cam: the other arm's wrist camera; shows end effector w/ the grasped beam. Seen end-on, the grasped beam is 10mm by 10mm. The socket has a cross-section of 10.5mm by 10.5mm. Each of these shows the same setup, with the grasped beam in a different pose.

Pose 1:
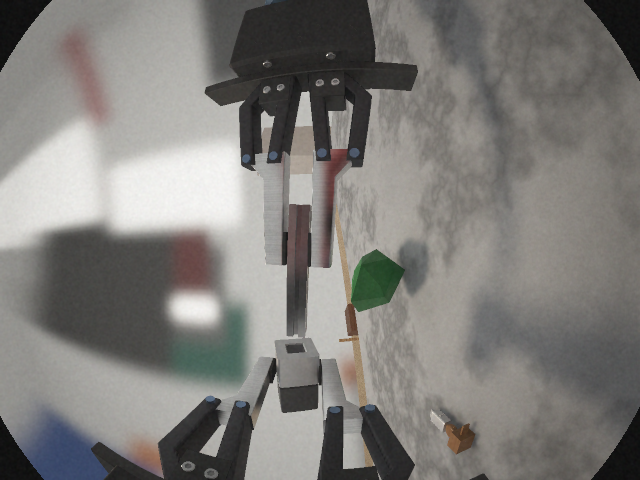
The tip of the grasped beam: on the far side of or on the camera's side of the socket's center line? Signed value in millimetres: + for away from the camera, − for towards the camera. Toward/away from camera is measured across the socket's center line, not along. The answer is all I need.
-6.5
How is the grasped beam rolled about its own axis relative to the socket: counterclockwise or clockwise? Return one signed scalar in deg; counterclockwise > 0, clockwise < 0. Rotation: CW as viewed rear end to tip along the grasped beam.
-17.8
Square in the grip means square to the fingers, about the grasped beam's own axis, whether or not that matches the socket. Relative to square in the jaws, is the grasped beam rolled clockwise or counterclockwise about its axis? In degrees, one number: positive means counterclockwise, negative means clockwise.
6.1
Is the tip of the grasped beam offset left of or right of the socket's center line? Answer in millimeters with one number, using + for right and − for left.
0.8
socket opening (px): (295, 347)
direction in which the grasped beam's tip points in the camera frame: [-0.05, 0.99, 0.11]

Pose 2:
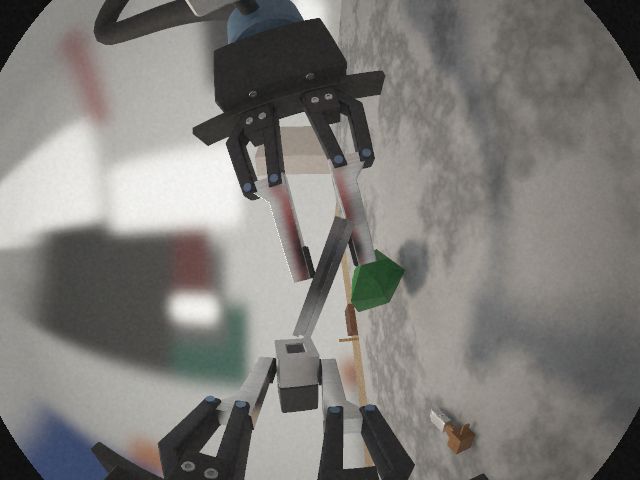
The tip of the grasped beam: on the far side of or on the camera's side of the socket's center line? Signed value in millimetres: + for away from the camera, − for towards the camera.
-2.0
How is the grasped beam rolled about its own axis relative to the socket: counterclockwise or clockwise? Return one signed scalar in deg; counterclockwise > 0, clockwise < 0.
-18.5
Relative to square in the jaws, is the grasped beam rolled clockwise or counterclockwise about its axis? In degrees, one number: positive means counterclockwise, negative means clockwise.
-4.3
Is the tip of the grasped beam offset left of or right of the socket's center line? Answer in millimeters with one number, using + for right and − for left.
3.9
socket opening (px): (295, 347)
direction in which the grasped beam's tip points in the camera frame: [-0.32, 0.93, 0.19]
